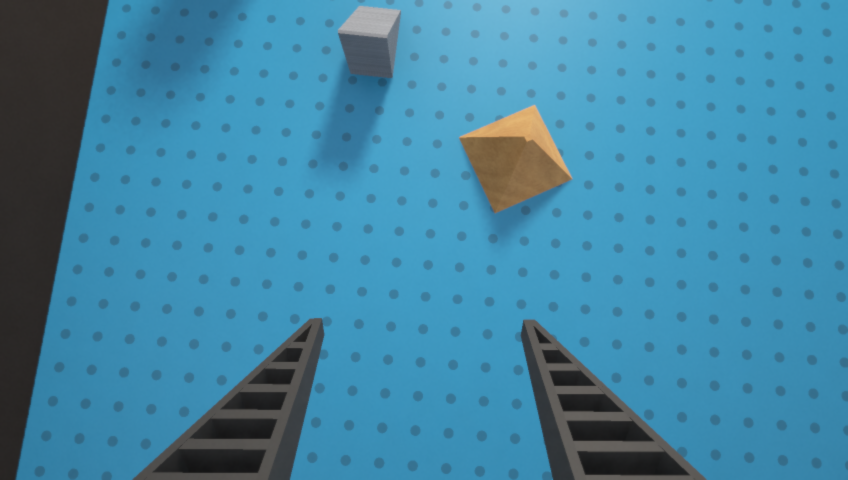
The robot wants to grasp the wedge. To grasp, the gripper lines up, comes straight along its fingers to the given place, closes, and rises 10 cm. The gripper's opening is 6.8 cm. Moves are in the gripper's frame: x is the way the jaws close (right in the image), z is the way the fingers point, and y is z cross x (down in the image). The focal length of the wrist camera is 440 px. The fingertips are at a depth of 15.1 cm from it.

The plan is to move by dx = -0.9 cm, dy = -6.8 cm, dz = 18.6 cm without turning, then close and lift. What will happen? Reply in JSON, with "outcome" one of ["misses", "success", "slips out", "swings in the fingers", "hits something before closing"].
{"outcome": "hits something before closing"}

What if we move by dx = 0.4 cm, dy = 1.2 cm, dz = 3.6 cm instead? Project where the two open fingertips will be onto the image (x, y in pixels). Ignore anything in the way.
(352, 289) and (511, 290)

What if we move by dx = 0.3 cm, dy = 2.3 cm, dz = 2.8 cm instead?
(349, 319) and (509, 320)

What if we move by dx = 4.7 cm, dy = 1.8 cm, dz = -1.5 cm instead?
(459, 397) and (662, 398)

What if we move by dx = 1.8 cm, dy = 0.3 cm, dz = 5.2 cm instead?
(386, 251) and (538, 252)

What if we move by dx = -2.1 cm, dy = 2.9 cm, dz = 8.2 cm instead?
(319, 259) and (446, 260)

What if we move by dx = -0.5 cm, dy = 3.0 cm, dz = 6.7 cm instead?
(346, 278) and (480, 279)

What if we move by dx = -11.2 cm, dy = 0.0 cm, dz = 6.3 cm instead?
(108, 229) and (254, 230)

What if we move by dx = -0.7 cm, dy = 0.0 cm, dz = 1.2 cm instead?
(309, 303) and (495, 304)
